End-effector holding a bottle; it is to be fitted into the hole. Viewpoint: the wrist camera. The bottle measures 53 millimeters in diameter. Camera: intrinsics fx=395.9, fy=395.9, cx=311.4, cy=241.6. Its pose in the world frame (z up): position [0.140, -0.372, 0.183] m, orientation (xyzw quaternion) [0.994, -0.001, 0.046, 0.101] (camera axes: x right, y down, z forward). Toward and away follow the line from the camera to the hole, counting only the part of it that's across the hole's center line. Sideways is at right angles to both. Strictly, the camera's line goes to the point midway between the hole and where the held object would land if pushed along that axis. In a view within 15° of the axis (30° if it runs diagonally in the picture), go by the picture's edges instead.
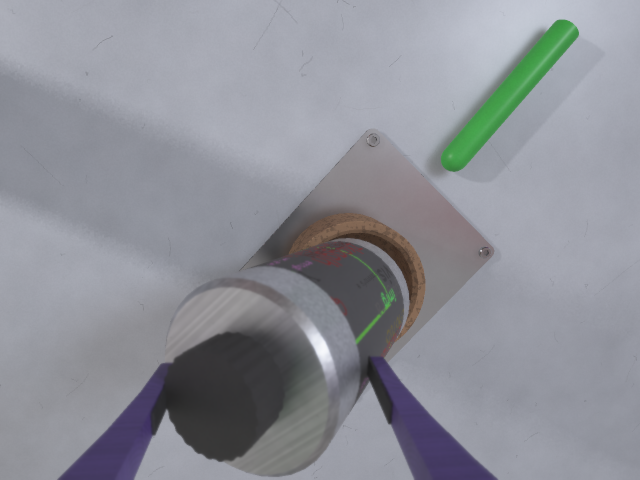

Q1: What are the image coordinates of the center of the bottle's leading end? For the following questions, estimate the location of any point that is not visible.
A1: [350, 295]
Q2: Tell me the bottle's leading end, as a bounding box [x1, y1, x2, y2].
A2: [302, 242, 405, 347]
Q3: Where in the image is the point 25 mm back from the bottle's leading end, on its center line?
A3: [330, 311]
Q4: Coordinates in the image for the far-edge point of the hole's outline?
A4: [384, 336]
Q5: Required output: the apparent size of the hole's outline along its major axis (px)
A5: 117
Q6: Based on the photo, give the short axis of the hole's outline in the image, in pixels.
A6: 109
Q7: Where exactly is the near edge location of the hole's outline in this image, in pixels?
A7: [327, 242]
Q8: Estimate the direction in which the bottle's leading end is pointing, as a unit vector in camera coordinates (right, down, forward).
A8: [0.41, -0.13, 0.90]
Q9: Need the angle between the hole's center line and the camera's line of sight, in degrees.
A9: 22.1
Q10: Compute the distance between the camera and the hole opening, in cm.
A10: 19.7 cm
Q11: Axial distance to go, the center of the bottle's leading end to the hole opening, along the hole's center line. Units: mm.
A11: 14.6 mm
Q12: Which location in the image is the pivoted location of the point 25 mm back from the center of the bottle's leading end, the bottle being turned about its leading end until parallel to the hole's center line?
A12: [362, 317]
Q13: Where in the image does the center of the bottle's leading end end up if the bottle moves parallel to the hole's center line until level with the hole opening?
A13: [345, 285]
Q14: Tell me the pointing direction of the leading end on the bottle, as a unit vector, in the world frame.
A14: [0.50, -0.05, -0.87]
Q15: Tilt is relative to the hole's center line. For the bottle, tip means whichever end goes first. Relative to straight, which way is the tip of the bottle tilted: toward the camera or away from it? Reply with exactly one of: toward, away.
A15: away
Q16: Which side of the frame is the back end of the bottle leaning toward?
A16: Left
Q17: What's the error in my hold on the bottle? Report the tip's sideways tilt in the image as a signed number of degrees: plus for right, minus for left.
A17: 23.4°
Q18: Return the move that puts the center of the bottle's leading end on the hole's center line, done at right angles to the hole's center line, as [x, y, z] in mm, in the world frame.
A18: [5.9, -2.8, 0.0]
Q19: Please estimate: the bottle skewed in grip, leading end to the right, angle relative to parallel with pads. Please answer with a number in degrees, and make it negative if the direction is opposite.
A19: 29.8
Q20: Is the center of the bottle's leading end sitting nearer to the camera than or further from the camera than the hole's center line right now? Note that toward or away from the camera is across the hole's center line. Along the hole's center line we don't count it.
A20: nearer
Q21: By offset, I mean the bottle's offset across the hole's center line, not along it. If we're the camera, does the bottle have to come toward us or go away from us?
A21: away from us
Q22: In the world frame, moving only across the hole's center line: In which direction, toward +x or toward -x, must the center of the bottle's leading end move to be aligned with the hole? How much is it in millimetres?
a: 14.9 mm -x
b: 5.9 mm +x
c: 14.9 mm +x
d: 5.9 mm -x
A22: b
